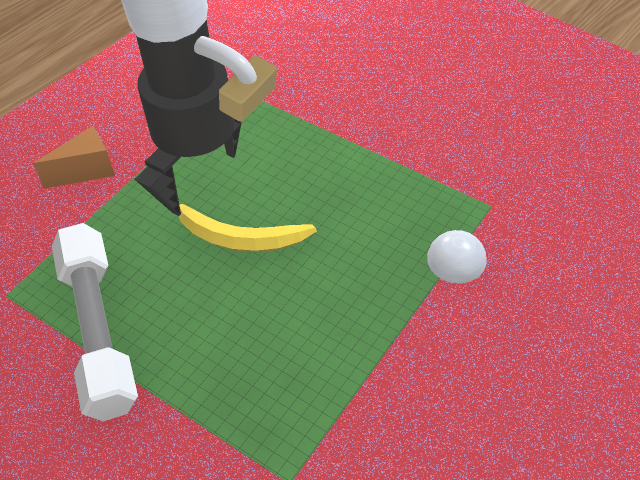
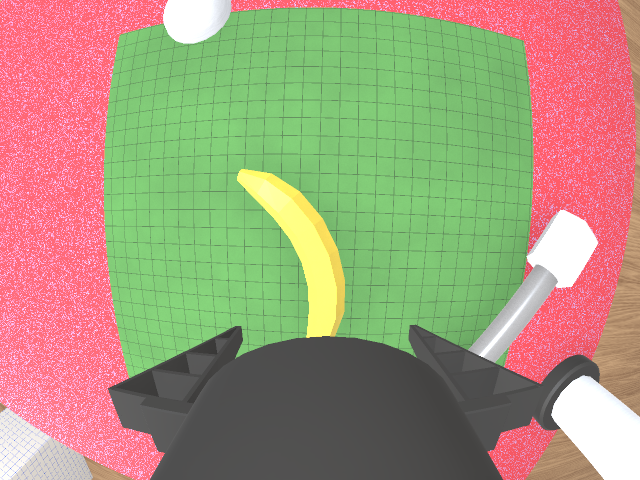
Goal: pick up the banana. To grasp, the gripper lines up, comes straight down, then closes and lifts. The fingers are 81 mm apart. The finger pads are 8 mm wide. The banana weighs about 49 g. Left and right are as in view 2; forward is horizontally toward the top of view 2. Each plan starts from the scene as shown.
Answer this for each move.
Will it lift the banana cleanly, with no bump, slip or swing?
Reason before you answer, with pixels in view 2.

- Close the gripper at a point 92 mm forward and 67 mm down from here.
Open fingertips: [263, 154] and [387, 153]
Their height above the table: 16 mm
Way in: clear.
Between the pads: nothing. They close 11 mm to the side of it.
Answer: No

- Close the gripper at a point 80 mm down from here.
Open fingertips: [269, 285] and [381, 284]
Their height above the table: 3 mm
Way in: clear.
The fingers overlap it by 20 mm from their tips.
Width at the pads: 25 mm
Once gripped, the pads press on it about 5° from head-on.
Weight: about 49 g
Center of mass: [308, 259], 22 mm horizontally from the middle of where it's gripped
The pads can hold that.
Answer: Yes

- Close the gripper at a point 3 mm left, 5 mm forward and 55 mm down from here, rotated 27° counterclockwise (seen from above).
Open fingertips: [266, 316] and [377, 260]
Their height above the table: 28 mm
Way in: clear.
Between the pads: nothing. They close 5 mm short of it.
Answer: No
